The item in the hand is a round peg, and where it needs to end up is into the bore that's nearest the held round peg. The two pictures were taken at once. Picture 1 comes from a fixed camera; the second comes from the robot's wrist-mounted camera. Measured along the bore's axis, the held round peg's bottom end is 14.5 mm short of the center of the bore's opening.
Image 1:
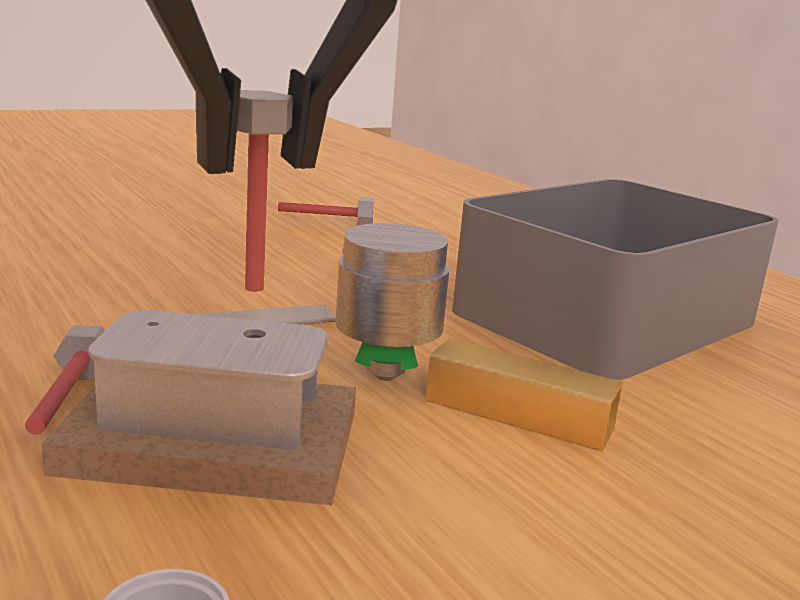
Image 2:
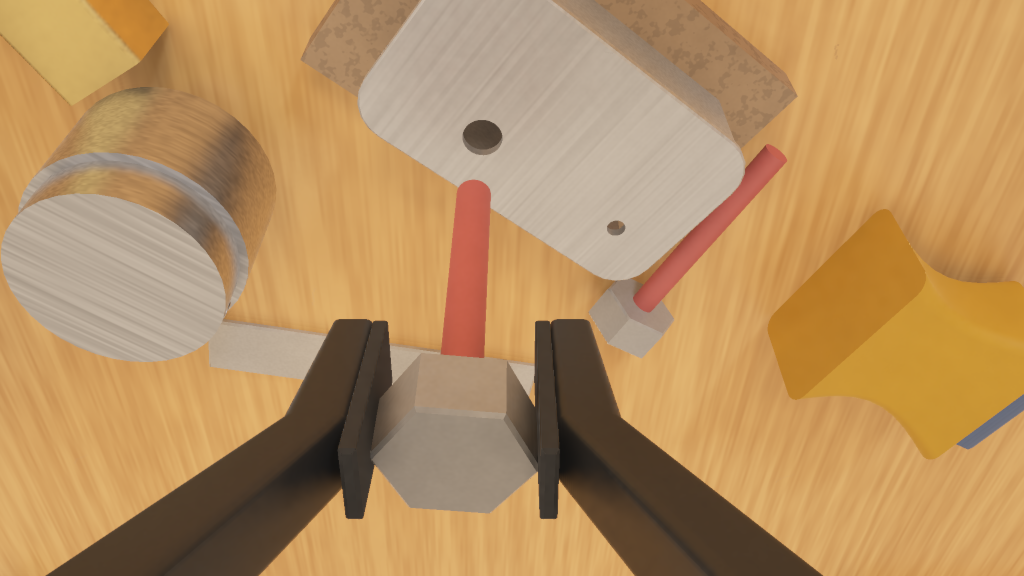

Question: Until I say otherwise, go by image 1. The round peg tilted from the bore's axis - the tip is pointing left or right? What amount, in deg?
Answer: 1° left
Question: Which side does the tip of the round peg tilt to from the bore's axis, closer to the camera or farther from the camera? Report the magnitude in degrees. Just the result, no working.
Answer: 1° farther
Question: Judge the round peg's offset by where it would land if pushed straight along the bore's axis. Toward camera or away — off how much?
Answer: 3 mm away from the camera.
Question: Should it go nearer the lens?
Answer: Yes
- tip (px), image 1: [254, 288]
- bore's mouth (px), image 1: [254, 333]
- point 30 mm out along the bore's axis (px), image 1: [256, 245]
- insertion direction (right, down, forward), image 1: [-0.08, 0.94, 0.34]
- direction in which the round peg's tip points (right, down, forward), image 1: [-0.09, 0.93, 0.36]
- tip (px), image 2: [473, 194]
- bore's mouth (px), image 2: [482, 137]
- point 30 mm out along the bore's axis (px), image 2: [476, 232]
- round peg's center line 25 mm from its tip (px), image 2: [467, 281]
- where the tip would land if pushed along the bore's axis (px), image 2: [476, 152]
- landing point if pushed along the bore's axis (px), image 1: [253, 329]
